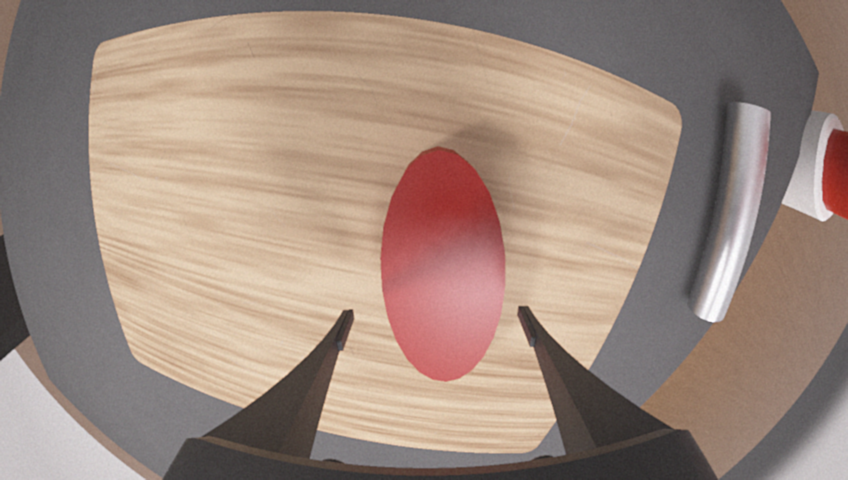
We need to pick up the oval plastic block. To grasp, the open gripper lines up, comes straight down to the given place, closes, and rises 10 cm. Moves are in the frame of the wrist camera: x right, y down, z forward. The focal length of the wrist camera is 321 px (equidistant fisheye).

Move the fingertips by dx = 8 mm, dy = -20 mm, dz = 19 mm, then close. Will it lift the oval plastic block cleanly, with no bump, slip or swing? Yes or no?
Yes

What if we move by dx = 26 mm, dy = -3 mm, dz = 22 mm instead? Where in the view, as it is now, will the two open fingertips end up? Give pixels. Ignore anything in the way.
(421, 296) and (556, 291)

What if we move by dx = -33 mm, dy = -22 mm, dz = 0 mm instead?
(277, 258) and (433, 255)
